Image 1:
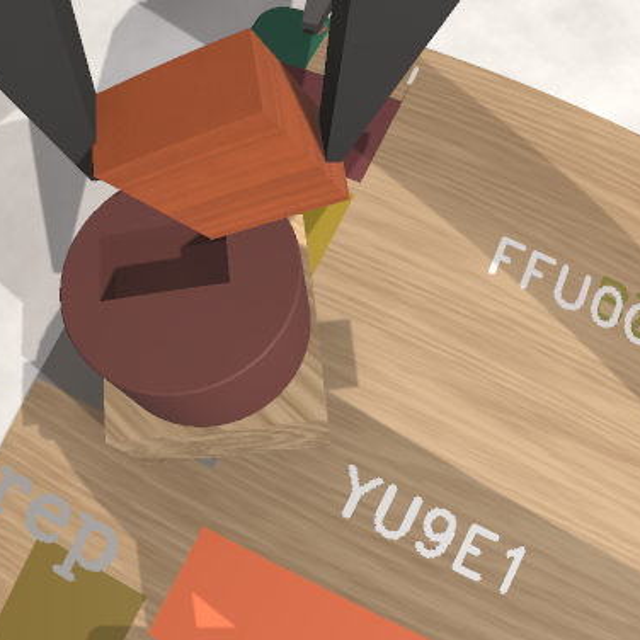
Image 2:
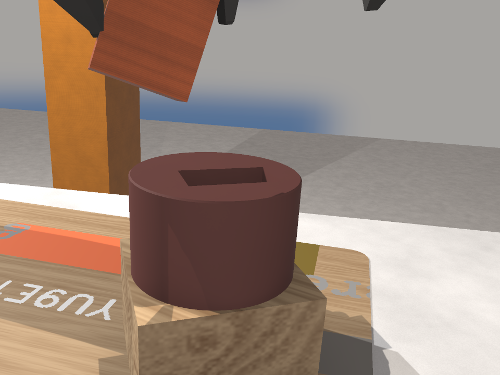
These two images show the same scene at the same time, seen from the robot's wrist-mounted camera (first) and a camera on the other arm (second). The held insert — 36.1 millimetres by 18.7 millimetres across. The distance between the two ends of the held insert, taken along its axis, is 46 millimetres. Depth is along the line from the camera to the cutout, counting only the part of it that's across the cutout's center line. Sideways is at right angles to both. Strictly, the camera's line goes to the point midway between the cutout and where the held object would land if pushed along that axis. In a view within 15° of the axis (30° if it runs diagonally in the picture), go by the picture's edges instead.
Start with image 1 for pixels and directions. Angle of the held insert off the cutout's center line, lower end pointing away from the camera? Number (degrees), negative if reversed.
1

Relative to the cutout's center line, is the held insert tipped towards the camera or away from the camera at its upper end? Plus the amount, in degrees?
Towards, 1°

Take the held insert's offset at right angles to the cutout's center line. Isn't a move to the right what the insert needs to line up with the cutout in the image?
No

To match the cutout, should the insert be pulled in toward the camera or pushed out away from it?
Pushed out

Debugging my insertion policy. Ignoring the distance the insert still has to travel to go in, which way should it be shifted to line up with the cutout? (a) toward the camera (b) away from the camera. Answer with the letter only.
b

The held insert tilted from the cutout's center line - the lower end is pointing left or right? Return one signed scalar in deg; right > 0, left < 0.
20

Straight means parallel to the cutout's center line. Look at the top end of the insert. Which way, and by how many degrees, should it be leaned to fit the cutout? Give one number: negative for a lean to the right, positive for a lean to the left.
-20°
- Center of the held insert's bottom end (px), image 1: (273, 184)
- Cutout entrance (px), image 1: (162, 258)
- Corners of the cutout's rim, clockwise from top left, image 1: (99, 236), (224, 216), (229, 282), (99, 301)
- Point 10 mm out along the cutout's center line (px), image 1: (153, 243)
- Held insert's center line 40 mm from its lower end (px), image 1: (186, 115)
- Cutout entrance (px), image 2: (228, 175)
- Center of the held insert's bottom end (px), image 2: (136, 85)
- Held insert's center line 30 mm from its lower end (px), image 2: (160, 7)
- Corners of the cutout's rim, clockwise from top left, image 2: (177, 170), (262, 167), (281, 181), (188, 186)
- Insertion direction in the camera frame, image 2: [-0.05, 0.95, 0.32]
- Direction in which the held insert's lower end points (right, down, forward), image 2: [-0.32, 0.94, 0.09]
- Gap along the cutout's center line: 36.5 mm
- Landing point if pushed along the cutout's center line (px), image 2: (138, 177)
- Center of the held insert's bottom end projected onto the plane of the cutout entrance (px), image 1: (287, 249)
